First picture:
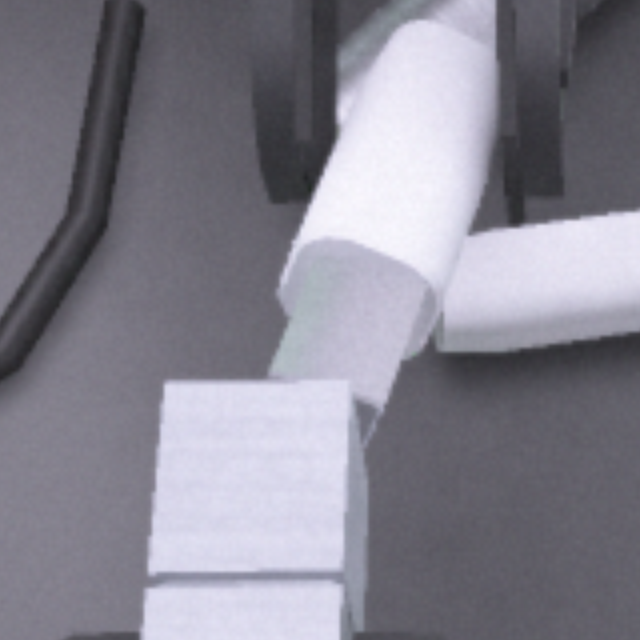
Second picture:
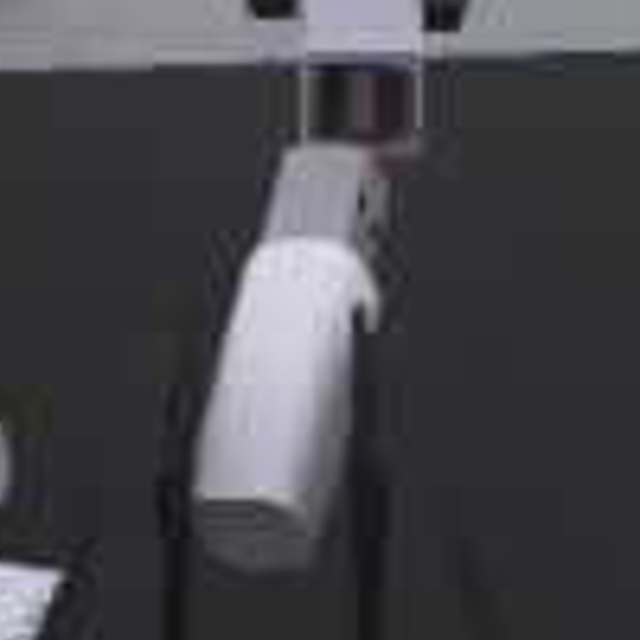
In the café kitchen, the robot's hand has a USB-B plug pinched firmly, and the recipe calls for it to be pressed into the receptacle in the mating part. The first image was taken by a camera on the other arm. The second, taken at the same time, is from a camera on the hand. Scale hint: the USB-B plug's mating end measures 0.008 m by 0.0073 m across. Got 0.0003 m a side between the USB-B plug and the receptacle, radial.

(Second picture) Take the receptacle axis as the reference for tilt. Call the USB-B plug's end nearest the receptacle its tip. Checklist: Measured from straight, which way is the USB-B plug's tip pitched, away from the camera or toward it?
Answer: The tip is pitched 10.8° toward the camera.
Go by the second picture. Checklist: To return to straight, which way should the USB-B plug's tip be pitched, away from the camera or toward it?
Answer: The tip should be pitched 10.8° away from the camera.
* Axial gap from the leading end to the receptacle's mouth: 4 mm
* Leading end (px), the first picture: [311, 425]
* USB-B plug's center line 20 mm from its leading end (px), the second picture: [295, 354]
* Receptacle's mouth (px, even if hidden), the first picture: [270, 437]
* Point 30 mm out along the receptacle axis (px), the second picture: [370, 333]
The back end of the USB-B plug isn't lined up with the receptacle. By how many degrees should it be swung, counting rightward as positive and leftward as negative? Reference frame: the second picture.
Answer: +11.8°
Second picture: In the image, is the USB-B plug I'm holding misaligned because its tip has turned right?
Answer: Yes
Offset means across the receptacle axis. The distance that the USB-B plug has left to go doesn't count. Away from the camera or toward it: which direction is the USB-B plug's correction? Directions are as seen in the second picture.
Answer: Toward the camera.
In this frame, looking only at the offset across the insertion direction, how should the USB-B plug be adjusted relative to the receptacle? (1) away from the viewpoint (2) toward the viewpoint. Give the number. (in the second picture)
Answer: 2
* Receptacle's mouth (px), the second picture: [361, 103]
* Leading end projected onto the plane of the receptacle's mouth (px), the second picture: [340, 144]
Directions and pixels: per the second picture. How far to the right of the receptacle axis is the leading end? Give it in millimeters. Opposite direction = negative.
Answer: -2
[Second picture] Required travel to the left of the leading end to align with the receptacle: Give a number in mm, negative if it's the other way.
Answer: -2
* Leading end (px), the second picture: [341, 172]
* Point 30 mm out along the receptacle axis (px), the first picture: [293, 65]
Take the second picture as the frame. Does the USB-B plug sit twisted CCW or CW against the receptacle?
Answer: It sits twisted 20.8° CCW.
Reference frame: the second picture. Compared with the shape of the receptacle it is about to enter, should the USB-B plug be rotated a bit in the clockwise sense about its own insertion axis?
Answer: Yes
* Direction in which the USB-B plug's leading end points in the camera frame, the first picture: [-0.14, 0.73, -0.67]
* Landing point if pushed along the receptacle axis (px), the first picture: [308, 478]
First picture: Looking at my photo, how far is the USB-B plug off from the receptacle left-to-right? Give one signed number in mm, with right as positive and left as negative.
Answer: +2 mm
